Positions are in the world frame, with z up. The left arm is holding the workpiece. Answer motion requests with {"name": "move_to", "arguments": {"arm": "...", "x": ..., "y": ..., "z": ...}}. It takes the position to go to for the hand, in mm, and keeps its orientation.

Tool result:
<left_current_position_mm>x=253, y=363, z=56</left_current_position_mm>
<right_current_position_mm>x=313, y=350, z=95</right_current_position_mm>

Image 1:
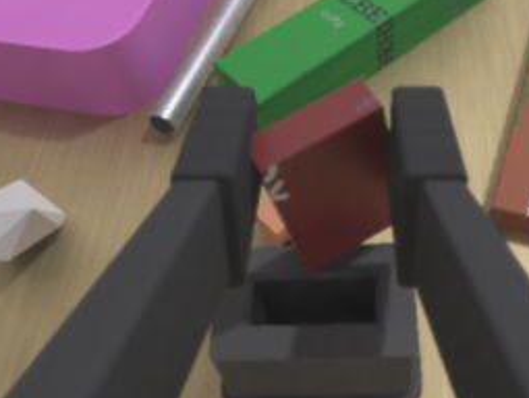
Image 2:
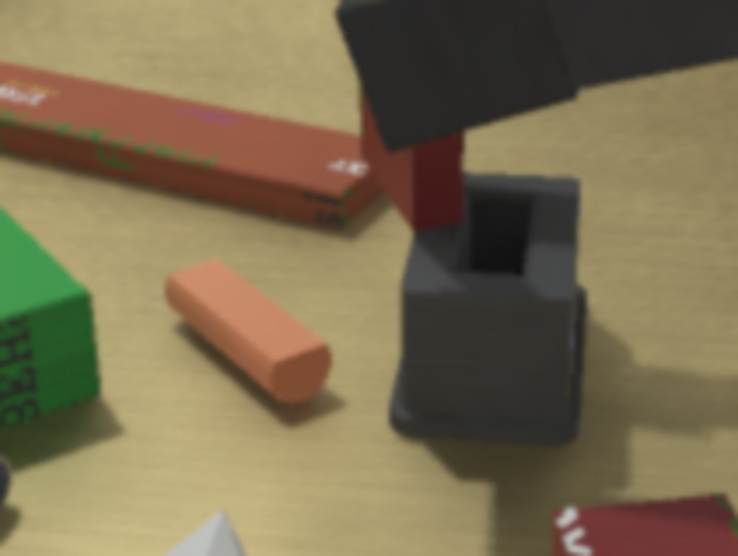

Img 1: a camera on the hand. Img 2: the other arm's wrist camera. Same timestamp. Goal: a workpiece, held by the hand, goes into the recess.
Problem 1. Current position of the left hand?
x=253, y=363, z=56
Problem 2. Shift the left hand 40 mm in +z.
{"name": "move_to", "arguments": {"arm": "left", "x": 253, "y": 363, "z": 96}}
